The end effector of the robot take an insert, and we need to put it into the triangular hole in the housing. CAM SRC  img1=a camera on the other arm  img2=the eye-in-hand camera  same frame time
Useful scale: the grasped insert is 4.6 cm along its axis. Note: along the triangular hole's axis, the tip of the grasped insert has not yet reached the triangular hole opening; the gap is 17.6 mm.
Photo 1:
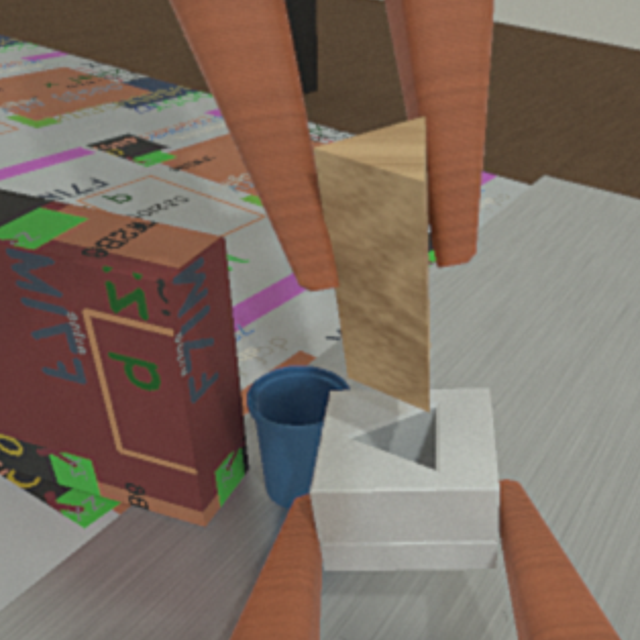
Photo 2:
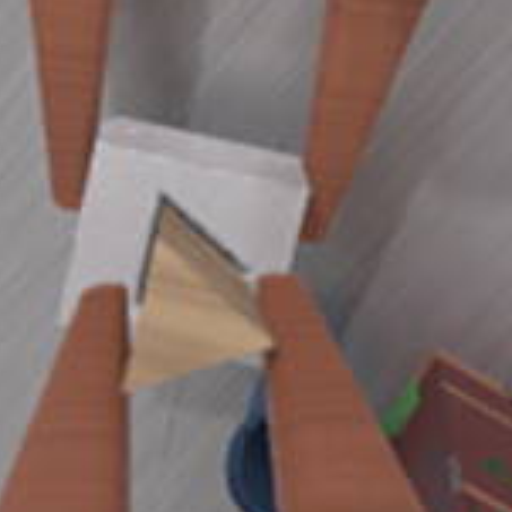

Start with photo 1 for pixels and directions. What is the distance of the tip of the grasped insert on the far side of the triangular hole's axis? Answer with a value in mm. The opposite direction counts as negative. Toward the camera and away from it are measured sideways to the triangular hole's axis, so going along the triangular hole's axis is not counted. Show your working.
Photo 1: tip at (402, 377), triangular hole at (407, 434)
Photo 2: tip at (184, 268), triangular hole at (181, 258)
Let g be the gap along the axis, d the offset away from photo 1's camera, and s the offset to the right in photo 1
s ≈ -0.2 mm
In photo 1 it looks 10.8 mm out along the axis: 0.77 g + 0.64 d = 10.8
In photo 2 it looks 1.5 mm out along the axis: 0.31 g + 0.95 d - 0.06 s = 1.5
Solving: g = 17.5 mm, d = -4.1 mm
Final answer: -4.1
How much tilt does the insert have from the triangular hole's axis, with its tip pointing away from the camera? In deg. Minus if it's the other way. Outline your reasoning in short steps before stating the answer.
If it were straight, the insert would be seen about 55° from end-on
It's seen about 44° from end-on
Its tail end leans 55 - 44 = 11° nearer to the camera, so its tip points further from the camera
Final answer: 11
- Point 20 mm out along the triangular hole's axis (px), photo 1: (402, 354)
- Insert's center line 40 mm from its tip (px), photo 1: (390, 188)
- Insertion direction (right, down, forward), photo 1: [0.02, 0.80, 0.60]
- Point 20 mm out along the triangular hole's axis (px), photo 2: (178, 300)
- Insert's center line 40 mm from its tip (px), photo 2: (184, 315)
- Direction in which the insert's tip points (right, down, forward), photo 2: [-0.05, -0.02, 1.00]
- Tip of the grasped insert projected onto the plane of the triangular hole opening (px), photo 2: (186, 233)
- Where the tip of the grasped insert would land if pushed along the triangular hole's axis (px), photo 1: (407, 448)
